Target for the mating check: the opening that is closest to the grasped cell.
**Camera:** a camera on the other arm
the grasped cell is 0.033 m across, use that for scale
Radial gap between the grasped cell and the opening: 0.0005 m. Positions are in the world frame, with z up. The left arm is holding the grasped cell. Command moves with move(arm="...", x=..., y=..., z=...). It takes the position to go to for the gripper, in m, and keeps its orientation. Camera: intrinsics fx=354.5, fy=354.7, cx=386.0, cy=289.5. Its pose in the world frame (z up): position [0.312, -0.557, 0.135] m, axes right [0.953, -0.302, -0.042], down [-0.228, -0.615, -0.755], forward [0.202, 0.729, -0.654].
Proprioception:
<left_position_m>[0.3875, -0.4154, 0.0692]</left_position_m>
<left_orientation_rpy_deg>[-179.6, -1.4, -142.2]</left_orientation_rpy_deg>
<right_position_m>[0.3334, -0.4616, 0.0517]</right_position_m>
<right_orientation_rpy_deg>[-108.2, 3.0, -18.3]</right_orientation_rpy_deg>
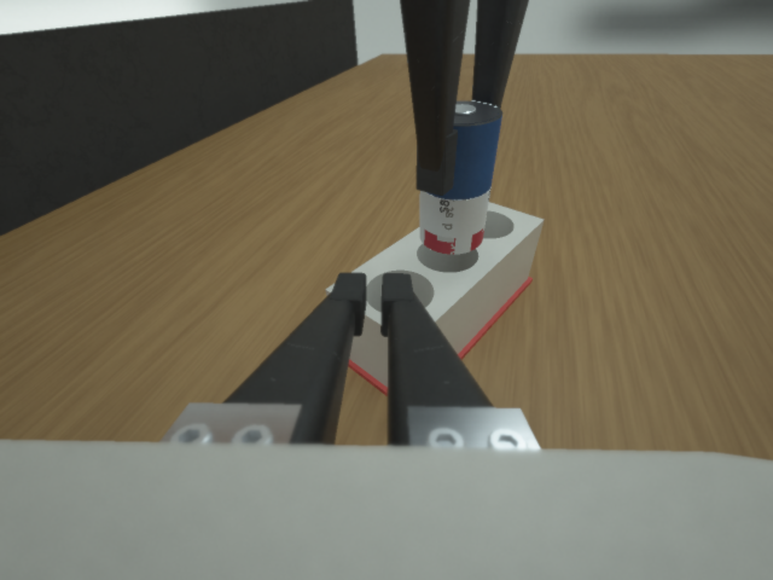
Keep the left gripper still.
move(arm="left", x=0.3875, y=-0.4154, z=0.0692)

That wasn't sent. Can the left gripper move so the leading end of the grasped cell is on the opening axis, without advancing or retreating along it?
move(arm="left", x=0.3874, y=-0.4133, z=0.0692)

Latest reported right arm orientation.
[-108.2, 3.0, -18.3]
